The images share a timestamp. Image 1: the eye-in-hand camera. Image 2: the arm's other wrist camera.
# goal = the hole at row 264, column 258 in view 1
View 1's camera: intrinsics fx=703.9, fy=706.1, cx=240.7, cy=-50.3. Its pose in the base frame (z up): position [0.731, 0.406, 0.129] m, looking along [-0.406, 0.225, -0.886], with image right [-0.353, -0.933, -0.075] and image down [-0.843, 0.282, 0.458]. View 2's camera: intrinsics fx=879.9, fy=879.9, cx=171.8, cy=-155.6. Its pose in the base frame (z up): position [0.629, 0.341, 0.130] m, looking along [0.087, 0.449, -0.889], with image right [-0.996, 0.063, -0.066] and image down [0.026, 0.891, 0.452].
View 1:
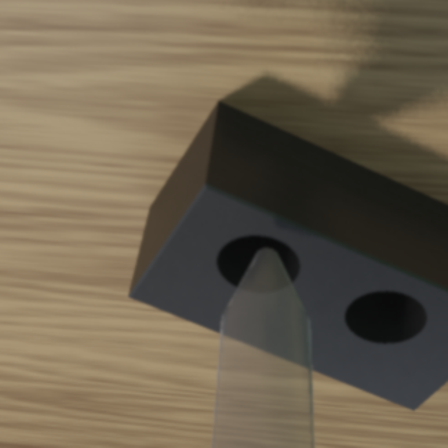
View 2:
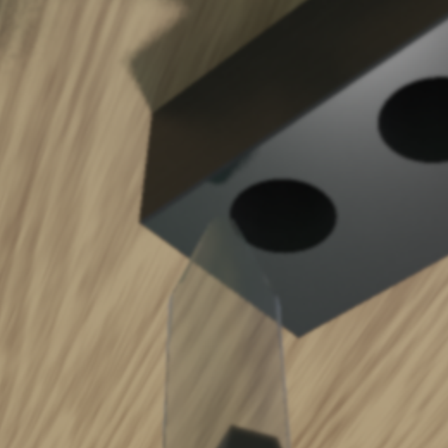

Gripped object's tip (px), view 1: [267, 255]
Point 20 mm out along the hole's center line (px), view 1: [251, 367]
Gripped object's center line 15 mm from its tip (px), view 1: [265, 336]
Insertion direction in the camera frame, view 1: [0.07, -0.46, 0.89]
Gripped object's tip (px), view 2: [222, 225]
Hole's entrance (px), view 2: [282, 216]
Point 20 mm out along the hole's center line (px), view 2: [290, 345]
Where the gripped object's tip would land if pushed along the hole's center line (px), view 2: [222, 191]
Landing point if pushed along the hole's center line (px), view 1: [268, 228]

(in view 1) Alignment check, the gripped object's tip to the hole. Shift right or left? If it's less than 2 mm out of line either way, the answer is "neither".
neither

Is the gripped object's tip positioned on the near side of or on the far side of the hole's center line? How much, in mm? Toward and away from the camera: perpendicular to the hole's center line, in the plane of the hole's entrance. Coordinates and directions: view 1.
10.1 mm to the near side

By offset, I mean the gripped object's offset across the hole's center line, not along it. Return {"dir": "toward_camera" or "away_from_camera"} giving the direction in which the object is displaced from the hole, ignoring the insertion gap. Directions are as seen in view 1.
{"dir": "toward_camera"}

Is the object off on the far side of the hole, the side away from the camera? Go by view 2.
No

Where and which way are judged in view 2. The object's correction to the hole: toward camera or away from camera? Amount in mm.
Away from camera, 5.1 mm.

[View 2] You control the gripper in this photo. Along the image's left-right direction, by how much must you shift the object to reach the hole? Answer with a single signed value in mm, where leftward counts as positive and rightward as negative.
-8.8 mm

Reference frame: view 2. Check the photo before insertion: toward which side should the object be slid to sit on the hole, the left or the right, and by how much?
The right, 8.8 mm
